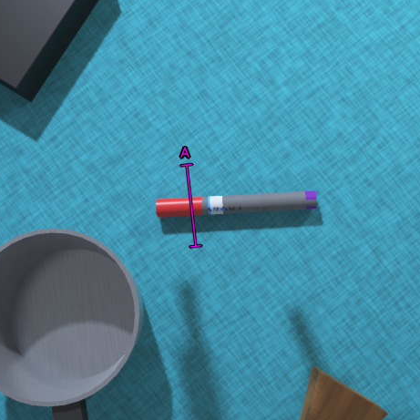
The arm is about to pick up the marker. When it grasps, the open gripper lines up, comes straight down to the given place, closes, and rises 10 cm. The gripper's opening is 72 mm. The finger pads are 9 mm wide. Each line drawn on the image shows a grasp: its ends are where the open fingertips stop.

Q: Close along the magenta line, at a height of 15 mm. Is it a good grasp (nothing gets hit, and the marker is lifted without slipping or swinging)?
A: No
